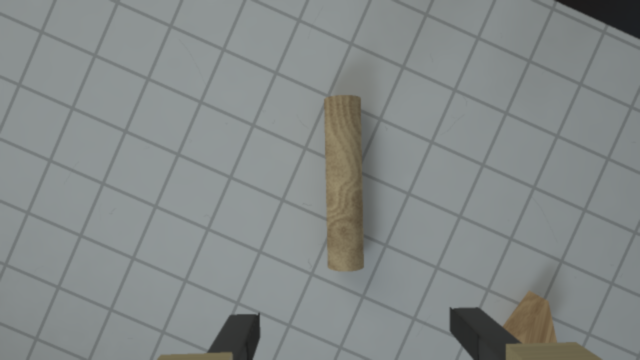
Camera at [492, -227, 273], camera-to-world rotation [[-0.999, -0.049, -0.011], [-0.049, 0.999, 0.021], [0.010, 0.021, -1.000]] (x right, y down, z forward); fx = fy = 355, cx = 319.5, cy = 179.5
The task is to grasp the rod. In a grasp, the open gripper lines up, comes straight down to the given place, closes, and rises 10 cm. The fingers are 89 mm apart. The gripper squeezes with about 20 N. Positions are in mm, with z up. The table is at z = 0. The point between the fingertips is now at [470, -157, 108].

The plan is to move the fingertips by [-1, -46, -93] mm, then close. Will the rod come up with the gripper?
Yes

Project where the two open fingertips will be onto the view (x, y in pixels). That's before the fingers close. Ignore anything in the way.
[284, 207] and [406, 204]
